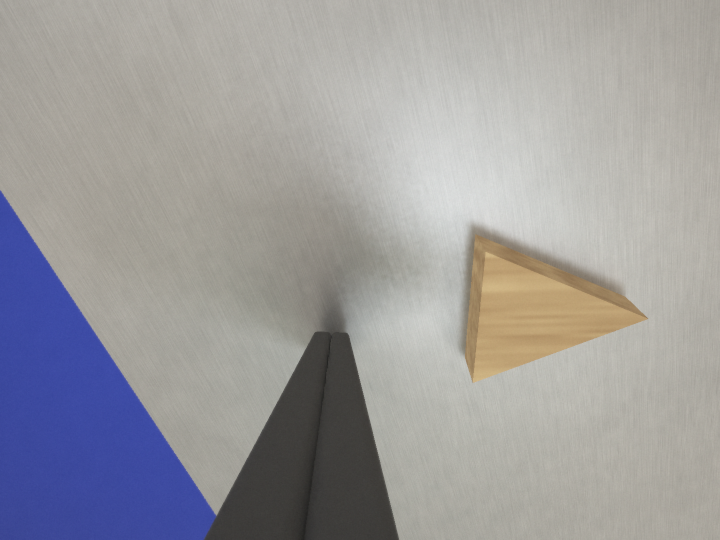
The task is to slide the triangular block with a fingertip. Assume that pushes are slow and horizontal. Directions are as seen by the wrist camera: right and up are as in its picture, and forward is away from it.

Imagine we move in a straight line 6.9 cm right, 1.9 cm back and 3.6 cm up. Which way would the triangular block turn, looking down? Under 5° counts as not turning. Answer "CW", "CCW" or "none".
CW

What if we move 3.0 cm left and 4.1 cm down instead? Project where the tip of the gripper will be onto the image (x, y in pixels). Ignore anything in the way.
(252, 453)
